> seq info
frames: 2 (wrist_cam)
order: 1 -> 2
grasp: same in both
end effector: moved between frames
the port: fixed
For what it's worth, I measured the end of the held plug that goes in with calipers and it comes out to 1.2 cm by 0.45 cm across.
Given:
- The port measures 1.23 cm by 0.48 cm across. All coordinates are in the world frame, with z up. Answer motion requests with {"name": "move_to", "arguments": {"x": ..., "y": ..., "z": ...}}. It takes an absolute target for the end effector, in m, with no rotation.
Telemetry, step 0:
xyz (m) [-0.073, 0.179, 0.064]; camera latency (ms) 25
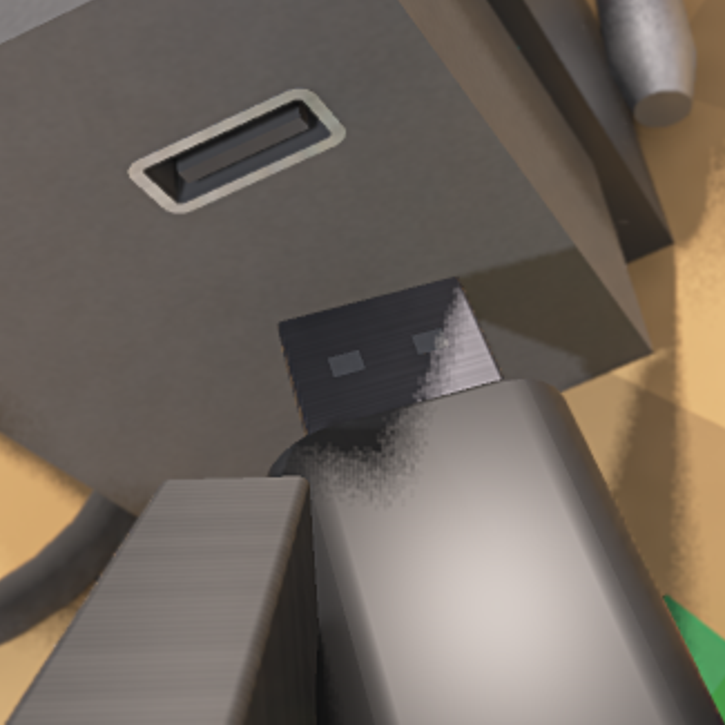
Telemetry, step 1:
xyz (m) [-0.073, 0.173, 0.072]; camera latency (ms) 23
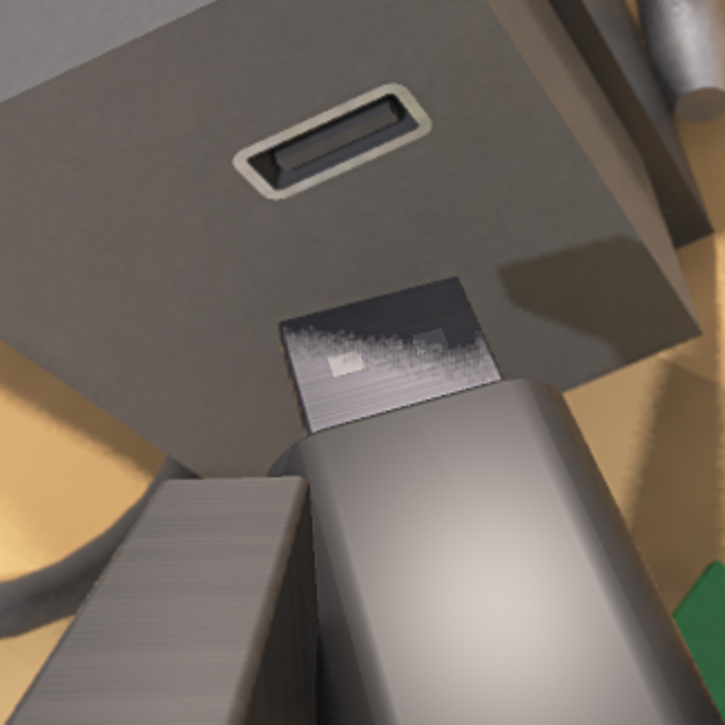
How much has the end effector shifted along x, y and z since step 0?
[0.000, -0.006, 0.008]
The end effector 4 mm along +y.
{"name": "move_to", "arguments": {"x": -0.073, "y": 0.177, "z": 0.072}}
